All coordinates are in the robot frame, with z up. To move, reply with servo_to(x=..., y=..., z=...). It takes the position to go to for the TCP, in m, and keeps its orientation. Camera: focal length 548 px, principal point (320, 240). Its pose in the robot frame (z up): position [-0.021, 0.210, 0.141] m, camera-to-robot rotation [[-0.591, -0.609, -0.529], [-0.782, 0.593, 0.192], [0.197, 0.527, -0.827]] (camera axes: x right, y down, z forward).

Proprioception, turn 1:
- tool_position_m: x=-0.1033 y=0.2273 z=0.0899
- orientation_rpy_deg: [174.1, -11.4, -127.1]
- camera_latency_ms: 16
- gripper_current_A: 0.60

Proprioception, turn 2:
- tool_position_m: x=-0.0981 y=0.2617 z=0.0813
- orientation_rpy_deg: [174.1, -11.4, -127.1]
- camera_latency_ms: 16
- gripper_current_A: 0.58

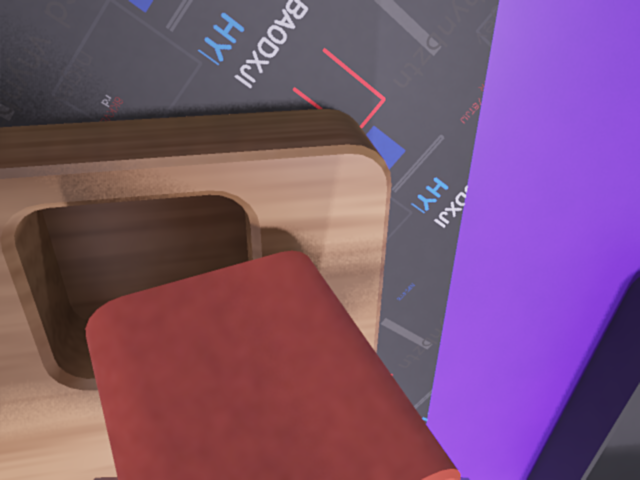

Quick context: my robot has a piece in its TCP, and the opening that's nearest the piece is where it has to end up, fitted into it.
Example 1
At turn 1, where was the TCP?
x=-0.1033 y=0.2273 z=0.0899
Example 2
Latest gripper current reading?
0.58 A
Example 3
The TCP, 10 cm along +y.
servo_to(x=-0.0981, y=0.3617, z=0.0813)
